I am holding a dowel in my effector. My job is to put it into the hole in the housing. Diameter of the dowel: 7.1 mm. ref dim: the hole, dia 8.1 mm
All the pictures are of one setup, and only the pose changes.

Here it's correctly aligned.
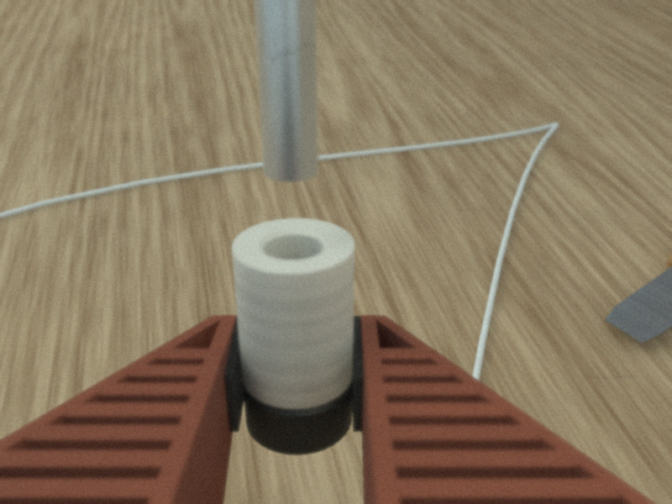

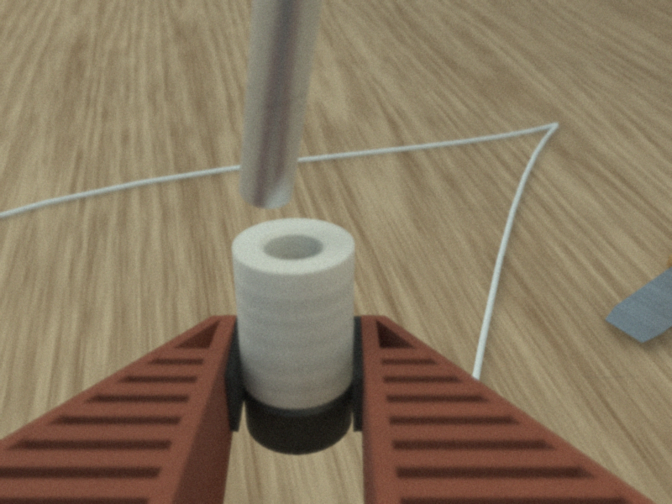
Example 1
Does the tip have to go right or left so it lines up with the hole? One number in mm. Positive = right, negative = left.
3.3
